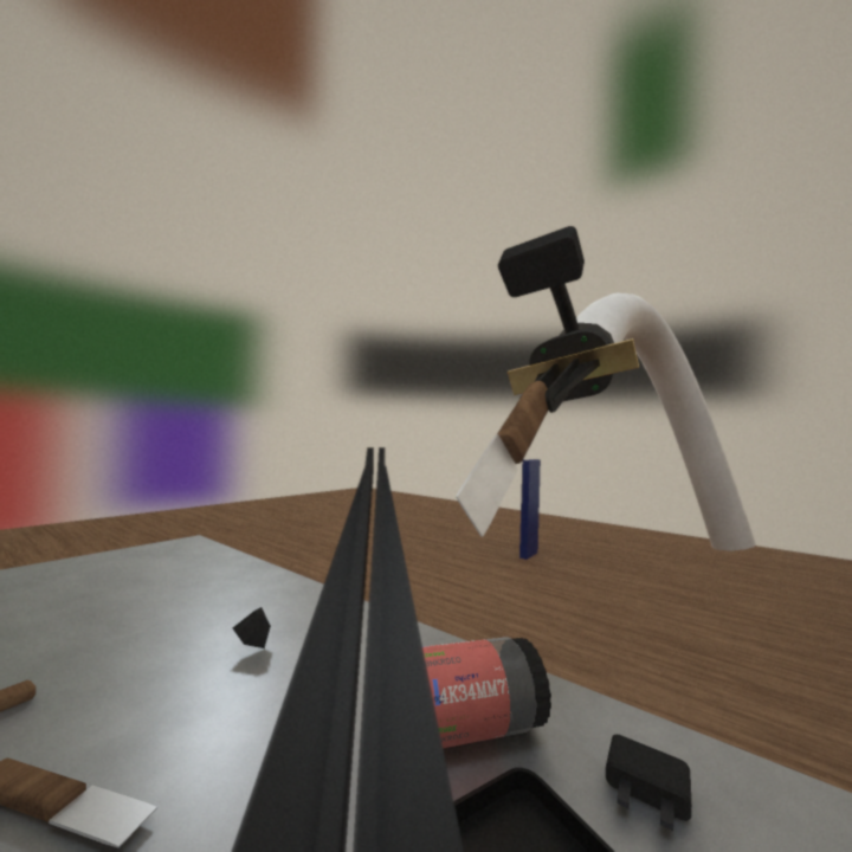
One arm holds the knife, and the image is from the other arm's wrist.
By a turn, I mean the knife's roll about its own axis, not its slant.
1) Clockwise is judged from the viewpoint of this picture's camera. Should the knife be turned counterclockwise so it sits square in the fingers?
no
